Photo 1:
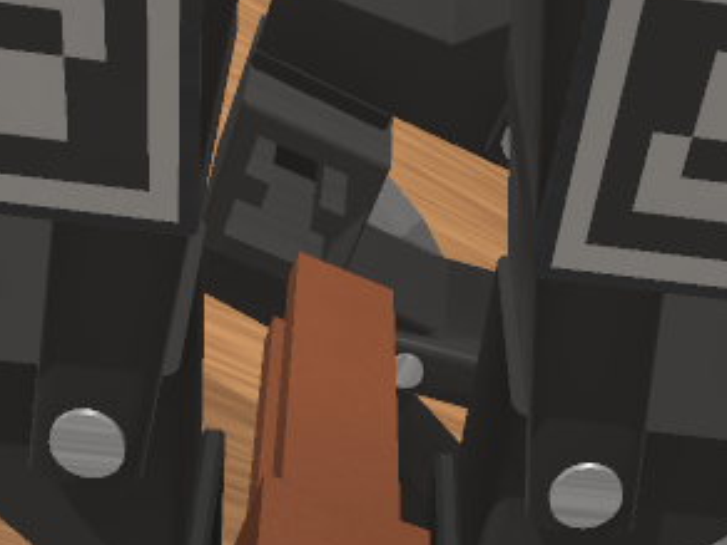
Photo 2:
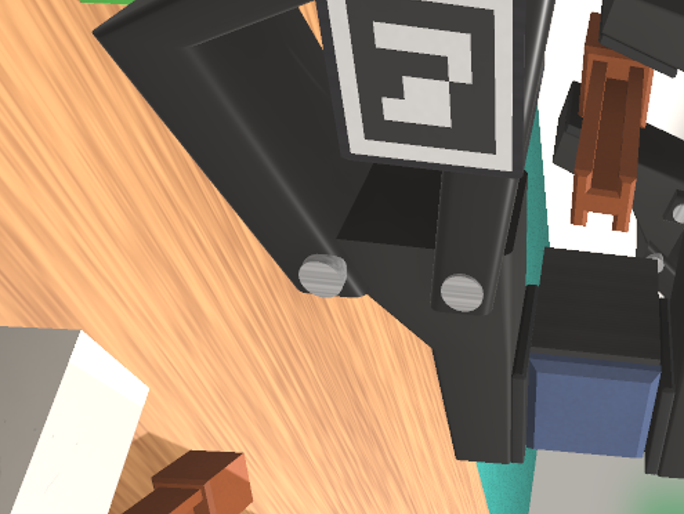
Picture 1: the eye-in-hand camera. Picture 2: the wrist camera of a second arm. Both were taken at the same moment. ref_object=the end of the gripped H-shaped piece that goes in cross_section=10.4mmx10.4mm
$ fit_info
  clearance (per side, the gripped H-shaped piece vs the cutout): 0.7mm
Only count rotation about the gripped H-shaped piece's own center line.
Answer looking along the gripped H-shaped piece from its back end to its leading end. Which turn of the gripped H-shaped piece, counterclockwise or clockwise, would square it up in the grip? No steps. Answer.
Counterclockwise
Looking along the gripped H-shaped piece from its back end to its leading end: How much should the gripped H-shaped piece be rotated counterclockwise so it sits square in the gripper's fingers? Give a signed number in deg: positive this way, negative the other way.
+16
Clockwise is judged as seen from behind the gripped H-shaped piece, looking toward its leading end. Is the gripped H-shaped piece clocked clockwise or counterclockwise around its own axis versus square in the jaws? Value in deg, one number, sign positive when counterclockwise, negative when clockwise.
-16
